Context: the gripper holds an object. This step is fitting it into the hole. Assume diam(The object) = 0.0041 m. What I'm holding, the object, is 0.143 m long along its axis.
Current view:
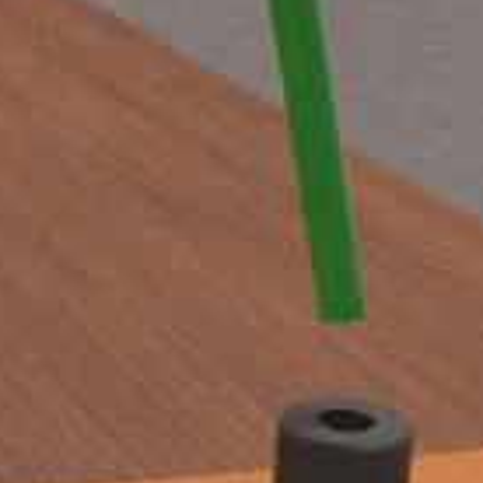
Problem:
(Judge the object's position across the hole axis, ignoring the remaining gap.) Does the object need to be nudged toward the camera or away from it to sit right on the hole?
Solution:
Toward it

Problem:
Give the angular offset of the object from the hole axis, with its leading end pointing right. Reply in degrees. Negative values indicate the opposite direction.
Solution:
+13

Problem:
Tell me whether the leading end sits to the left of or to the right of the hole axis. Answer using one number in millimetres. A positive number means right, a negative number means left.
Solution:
-1.1

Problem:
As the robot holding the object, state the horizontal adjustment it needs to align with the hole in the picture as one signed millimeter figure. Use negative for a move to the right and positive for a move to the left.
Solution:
-1.1 mm

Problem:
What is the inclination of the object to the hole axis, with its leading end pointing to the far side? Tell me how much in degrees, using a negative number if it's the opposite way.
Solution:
+2

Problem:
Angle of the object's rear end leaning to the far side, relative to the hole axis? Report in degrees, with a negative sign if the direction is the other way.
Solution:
-2

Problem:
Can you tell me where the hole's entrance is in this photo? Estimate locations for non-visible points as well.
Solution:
(346, 420)

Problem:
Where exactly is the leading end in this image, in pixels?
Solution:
(343, 314)

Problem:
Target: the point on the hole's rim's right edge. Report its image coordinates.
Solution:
(376, 423)

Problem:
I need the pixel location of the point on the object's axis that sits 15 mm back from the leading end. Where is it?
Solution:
(317, 149)

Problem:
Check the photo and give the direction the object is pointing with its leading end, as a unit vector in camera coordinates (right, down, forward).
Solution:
[0.18, 0.89, 0.41]

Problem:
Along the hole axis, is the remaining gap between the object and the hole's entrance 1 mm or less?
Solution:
No

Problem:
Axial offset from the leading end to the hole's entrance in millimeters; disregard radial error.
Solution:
7.3 mm

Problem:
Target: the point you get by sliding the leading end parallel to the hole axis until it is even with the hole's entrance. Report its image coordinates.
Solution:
(336, 393)

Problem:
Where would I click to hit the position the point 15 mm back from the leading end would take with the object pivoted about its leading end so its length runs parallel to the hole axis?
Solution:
(358, 146)
